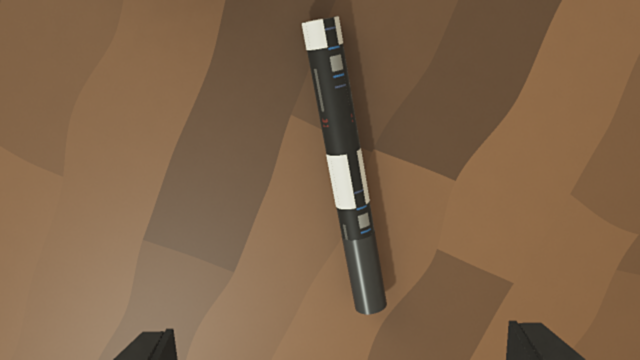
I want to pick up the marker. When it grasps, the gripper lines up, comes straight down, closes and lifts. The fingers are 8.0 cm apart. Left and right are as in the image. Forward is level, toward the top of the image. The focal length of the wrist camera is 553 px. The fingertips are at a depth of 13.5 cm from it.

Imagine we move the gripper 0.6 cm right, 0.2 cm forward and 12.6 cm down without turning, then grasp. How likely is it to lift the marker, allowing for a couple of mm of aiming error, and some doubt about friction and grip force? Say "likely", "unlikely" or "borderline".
borderline
